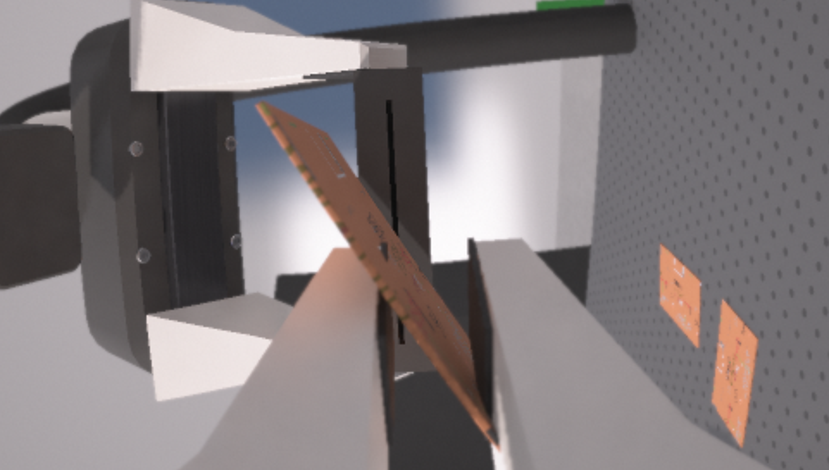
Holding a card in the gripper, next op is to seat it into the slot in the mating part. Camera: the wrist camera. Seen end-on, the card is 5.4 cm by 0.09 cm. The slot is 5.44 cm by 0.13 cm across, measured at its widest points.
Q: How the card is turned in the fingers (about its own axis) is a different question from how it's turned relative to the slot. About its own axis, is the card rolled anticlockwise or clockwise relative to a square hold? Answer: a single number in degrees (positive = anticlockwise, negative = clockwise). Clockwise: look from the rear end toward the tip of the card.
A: 31.4
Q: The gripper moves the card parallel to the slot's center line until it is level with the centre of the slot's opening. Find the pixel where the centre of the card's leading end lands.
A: (395, 236)
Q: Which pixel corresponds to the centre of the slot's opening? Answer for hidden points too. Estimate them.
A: (395, 224)
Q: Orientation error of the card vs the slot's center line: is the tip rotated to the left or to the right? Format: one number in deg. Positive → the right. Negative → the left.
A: -0.8
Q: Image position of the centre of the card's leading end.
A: (395, 237)
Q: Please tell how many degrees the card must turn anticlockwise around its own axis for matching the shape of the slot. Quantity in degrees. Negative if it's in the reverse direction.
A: -31.3
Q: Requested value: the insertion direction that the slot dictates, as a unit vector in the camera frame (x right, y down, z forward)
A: [-0.05, 0.05, 1.00]
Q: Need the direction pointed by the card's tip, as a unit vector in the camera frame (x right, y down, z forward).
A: [-0.07, 0.10, 0.99]
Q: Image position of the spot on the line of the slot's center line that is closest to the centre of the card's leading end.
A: (395, 225)
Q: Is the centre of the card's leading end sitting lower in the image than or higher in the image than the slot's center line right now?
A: Lower
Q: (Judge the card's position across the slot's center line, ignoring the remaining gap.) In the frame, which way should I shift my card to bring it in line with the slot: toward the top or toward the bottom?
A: top
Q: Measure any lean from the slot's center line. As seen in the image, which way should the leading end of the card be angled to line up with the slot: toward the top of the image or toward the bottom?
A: top
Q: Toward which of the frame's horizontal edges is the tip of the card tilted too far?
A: Toward the bottom edge
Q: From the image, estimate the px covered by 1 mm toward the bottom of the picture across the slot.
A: 4.5
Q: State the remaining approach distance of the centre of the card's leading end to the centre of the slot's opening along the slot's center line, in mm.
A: Unclear from nearly end-on: about 0 to 13 mm. A look from the side would help.
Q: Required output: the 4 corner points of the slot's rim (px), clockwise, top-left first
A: (386, 104), (392, 104), (404, 339), (398, 339)
